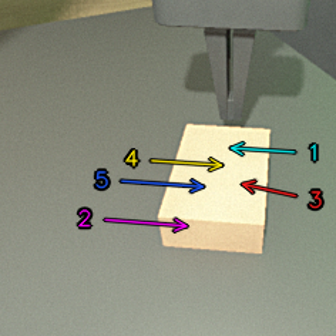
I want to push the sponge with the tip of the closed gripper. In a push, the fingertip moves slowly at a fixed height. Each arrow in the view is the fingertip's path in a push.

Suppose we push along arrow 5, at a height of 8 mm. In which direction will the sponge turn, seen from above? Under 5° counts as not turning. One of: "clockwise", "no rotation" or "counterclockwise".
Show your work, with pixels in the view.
The push goes from [121, 181] to [202, 186].
In the view, it goes mostly right.
The center of mass is at [220, 183]. Projected to the push's height, it's at [220, 189].
The push's line passes through the center of mass.
Pushing right, through the center of mass, slides it with almost no turn.
Answer: no rotation
